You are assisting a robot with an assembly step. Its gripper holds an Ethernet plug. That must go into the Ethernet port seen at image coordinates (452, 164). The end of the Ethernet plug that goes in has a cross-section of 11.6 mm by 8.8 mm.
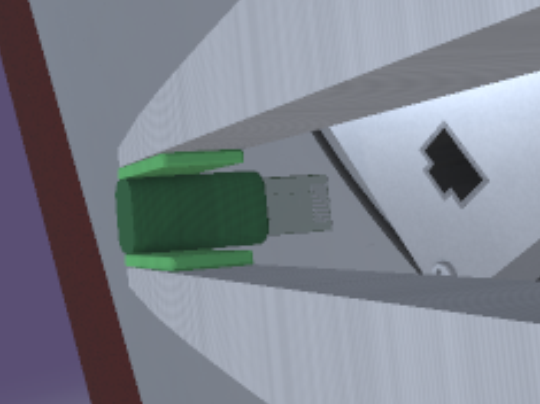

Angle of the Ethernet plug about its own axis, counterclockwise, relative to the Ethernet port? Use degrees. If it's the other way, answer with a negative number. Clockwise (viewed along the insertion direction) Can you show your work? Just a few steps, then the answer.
Across its tip, its midline runs from (318, 175) to (324, 230)
Matched to the Ethernet port, that would run from (311, 180) to (331, 226)
So it's rolled about 30° clockwise
So: -30
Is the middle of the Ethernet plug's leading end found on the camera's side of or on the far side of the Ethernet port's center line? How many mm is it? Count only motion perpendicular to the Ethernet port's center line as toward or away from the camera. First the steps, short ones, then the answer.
Tip at (321, 202), Ethernet port at (452, 164)
Gap along the axis ≈ 12.0 mm
Pushed straight in, it lands at (369, 192)
Its miss has a component of 87.6 px away from the camera
Scale that way ≈ 3.58 px/mm
Offset = 87.6 / 3.58 = 24.5 mm
So: far side, 24.5 mm
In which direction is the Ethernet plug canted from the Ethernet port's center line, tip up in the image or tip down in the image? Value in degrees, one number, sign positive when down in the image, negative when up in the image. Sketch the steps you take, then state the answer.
Tip at (321, 202)
30 mm back along its center line: (185, 212)
If it were straight, that would be at (192, 230)
The difference has a component of 19.2 px up in the image
At about 5.07 px/mm, that's 19.2 / 5.07 = 3.8 mm
Its back end leans asin(3.8 / 30) = 7° that way, so its tip points down in the image
So: +7
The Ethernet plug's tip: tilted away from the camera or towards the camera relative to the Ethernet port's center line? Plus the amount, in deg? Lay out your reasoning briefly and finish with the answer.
If it were straight, the Ethernet plug would be seen about 55° from end-on
It's seen about 60° from end-on
Its back end leans 60 - 55 = 5° away from the camera, so its tip points towards the camera
So: towards, 5 deg
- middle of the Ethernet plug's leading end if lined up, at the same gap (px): (399, 175)
